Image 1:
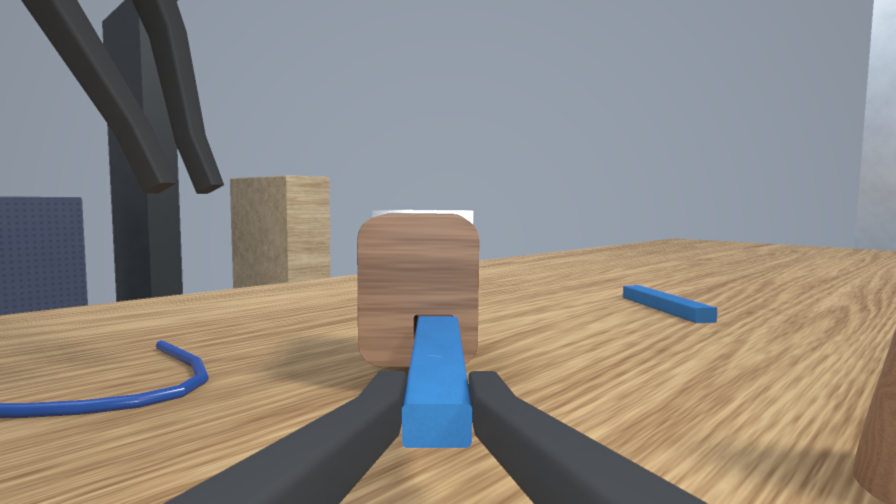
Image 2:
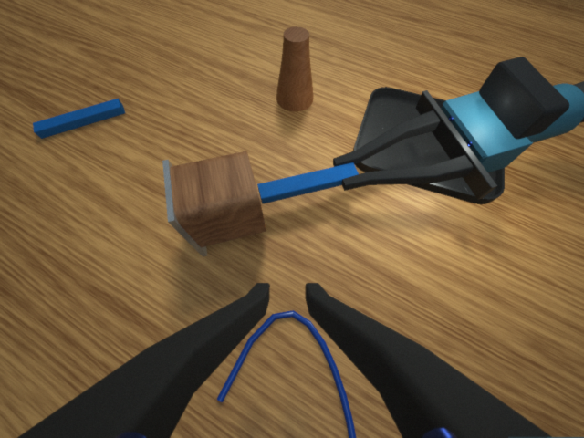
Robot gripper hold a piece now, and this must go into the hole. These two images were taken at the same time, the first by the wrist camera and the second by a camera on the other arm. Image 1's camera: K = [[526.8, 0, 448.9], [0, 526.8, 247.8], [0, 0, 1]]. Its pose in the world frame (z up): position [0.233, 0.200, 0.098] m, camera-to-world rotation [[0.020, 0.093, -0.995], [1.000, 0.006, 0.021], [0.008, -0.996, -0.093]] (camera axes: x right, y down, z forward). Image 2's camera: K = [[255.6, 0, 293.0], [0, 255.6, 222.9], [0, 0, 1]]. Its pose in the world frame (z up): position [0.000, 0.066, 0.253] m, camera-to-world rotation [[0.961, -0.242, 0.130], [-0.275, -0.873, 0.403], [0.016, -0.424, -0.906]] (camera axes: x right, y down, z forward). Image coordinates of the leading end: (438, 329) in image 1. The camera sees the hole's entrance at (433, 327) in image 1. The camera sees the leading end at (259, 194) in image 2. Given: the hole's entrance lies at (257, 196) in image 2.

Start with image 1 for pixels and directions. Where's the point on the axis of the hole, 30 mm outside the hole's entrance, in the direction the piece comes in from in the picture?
(433, 346)

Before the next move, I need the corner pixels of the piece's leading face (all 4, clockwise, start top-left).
(417, 316), (458, 316), (457, 342), (417, 341)

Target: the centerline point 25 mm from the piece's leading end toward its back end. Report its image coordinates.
(437, 345)

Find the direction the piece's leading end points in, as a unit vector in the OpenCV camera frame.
[-0.02, -0.09, 1.00]

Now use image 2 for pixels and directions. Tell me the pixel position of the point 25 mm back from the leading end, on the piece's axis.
(284, 188)

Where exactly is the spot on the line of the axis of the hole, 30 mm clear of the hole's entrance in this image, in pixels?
(287, 189)

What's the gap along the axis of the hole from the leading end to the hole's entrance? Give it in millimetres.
2.7 mm

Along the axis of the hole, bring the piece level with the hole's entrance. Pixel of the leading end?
(257, 194)

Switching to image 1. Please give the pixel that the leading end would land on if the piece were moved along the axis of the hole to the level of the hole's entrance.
(438, 327)

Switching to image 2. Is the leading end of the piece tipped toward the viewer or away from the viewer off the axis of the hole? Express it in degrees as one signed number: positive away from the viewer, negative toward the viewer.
0

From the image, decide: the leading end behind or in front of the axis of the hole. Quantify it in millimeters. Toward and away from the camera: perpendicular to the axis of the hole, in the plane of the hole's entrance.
0.9 mm behind

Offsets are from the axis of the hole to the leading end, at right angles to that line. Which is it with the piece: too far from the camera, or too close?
Too far from the camera, 0.9 mm.

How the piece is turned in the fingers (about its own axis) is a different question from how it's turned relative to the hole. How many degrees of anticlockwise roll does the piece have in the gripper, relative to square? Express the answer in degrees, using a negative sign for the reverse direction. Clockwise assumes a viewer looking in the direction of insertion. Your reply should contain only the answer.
0

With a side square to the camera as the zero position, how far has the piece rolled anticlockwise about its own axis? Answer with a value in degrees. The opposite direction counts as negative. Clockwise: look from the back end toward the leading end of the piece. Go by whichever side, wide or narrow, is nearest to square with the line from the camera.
-32

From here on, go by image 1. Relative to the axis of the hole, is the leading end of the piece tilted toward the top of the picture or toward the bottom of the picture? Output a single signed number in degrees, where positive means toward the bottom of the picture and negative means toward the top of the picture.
0

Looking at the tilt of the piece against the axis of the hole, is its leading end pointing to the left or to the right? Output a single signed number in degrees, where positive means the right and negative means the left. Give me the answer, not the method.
0
